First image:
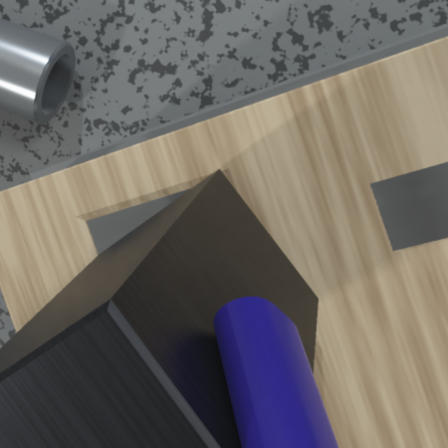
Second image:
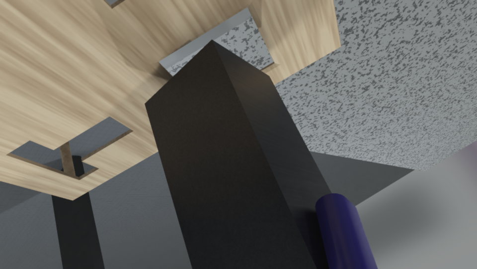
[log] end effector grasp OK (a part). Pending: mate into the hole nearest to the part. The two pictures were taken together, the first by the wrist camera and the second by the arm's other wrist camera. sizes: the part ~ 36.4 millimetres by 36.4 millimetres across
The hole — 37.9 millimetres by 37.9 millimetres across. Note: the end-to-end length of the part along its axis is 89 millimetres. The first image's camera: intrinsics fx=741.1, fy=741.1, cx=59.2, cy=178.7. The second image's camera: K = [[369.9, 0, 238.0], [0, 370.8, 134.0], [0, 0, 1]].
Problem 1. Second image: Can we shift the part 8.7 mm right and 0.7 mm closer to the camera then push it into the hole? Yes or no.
No. Turn the part 18° clockwise, as seen from its rear end. Then make that move, and slide it straight in.
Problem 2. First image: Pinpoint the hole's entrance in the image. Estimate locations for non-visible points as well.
[176, 272]
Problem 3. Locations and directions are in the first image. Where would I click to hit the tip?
[204, 273]
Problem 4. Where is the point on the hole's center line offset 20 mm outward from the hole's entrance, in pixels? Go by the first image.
[155, 297]
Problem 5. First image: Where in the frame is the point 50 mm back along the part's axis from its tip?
[157, 361]
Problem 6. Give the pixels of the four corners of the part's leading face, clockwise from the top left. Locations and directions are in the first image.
[105, 253], [219, 173], [313, 296], [190, 368]
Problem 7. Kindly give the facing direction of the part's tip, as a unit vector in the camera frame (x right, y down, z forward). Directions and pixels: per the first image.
[0.34, -0.19, 0.92]
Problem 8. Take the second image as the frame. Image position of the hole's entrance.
[222, 64]
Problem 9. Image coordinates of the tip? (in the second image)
[209, 87]
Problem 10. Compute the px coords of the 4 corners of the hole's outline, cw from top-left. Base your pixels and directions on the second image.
[158, 63], [248, 8], [275, 64], [202, 107]
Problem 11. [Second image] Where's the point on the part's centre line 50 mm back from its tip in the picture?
[255, 200]
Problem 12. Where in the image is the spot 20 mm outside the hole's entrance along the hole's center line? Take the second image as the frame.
[241, 102]
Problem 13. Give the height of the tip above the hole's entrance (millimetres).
7.0 mm
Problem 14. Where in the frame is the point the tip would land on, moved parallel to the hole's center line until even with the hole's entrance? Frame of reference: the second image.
[203, 74]
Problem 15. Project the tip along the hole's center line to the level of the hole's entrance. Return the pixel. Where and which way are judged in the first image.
[210, 265]
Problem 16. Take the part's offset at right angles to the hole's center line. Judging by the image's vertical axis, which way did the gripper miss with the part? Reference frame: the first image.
Up
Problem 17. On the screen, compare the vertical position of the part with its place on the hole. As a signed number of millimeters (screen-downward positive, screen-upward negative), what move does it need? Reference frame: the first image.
+2.7 mm
